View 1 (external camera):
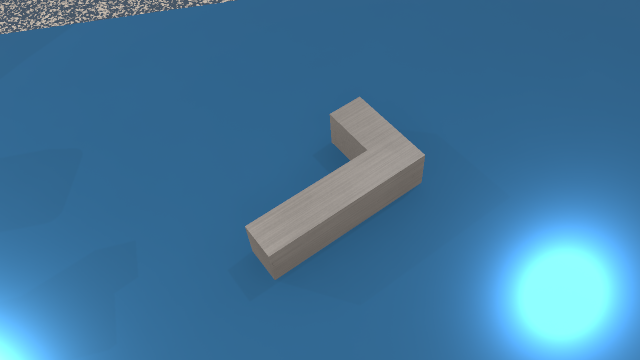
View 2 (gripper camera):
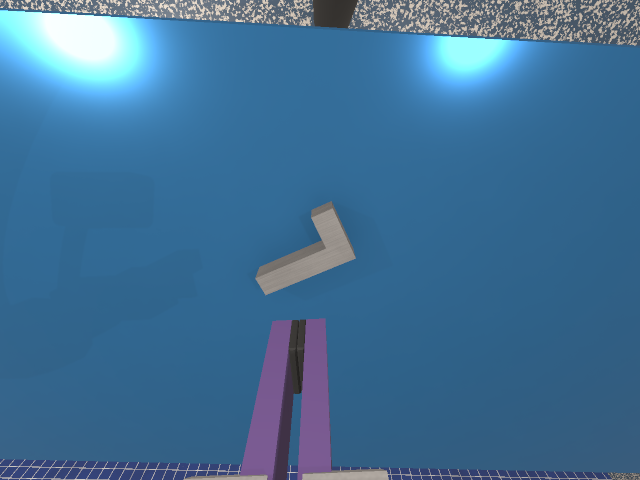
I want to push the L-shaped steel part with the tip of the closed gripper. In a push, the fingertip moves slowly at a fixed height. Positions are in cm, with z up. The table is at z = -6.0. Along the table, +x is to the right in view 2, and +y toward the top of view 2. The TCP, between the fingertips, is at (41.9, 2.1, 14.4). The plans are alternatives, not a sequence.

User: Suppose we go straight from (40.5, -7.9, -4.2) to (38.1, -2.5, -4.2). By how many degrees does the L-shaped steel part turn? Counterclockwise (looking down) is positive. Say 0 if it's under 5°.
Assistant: -48

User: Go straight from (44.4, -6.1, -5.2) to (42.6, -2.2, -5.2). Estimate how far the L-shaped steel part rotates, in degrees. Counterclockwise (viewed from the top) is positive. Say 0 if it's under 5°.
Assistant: 32

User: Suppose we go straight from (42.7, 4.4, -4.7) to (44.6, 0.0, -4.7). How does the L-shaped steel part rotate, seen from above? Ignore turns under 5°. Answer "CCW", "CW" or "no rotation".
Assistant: CW

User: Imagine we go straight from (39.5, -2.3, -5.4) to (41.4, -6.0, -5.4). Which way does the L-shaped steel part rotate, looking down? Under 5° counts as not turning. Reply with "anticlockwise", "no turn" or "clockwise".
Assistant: anticlockwise

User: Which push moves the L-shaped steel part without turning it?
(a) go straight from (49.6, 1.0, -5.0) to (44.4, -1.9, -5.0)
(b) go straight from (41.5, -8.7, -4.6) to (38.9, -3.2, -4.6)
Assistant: (a)

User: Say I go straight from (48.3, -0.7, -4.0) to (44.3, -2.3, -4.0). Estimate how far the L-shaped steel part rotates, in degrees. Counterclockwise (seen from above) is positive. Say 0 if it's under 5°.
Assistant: 0

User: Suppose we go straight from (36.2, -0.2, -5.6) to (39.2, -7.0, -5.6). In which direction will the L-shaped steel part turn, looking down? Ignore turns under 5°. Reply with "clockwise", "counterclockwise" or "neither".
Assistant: counterclockwise

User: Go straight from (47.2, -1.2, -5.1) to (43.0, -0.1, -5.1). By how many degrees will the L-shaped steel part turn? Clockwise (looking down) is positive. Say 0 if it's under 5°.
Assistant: -22

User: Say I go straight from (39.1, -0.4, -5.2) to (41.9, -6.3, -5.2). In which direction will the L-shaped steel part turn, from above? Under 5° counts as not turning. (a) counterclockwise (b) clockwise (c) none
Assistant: a
